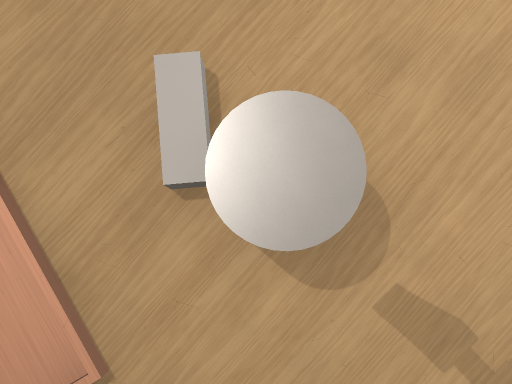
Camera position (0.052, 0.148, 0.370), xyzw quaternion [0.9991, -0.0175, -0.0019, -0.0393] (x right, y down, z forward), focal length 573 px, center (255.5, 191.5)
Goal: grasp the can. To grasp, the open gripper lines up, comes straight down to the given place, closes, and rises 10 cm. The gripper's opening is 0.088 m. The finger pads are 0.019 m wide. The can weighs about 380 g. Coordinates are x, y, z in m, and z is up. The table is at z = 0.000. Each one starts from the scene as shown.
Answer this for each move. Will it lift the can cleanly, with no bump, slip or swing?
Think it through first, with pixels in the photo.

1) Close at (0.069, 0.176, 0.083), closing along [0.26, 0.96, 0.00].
Open fingertips: (270, 265) and (310, 96)
Their height above the table: 0.083 m
Way in: clear.
The fingers overlap it by 0.027 m from their tips.
Width at the pads: 0.073 m
Once gripped, the pads press on it head-on.
Weight: about 380 g
Center of mass: (281, 181), 0.004 m horizontally from the middle of where it's gripped
The pads can hold that.
Answer: Yes

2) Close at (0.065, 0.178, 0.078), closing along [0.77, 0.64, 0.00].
Open fingertips: (218, 234) and (345, 120)
Their height above the table: 0.078 m
Way in: clear.
The fingers overlap it by 0.032 m from their tips.
Width at the pads: 0.073 m
Once gripped, the pads press on it head-on.
Weight: about 380 g
Center of mass: (281, 181), 0.001 m horizontally from the middle of where it's gripped
The pads can hold that.
Answer: Yes

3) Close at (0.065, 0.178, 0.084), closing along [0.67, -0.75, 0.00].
Open fingertips: (223, 113) and (345, 239)
Their height above the table: 0.084 m
Way in: clear.
The fingers overlap it by 0.026 m from their tips.
Width at the pads: 0.073 m
Once gripped, the pads press on it head-on.
Weight: about 380 g
Center of mass: (281, 181), 0.001 m horizontally from the middle of where it's gripped
The pads can hold that.
Answer: Yes

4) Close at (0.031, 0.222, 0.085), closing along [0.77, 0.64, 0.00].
Open fingertips: (146, 149) and (276, 34)
Their height above the table: 0.085 m
Way in: clear.
Between the pads: nothing. They close 0.009 m to the side of it.
Answer: No

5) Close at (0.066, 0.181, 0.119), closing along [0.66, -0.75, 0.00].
Open fingertips: (221, 89) and (358, 233)
Their height above the table: 0.119 m
Way in: clear.
Between the pads: nothing. They close 0.009 m short of it.
Answer: No

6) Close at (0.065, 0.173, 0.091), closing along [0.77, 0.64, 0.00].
Open fingertips: (215, 243) and (349, 124)
Their height above the table: 0.091 m
Way in: clear.
The fingers overlap it by 0.019 m from their tips.
Width at the pads: 0.073 m
Once gripped, the pads press on it head-on.
Weight: about 380 g
Center of mass: (281, 181), 0.003 m horizontally from the middle of where it's gripped
The pads can hold that.
Answer: Yes
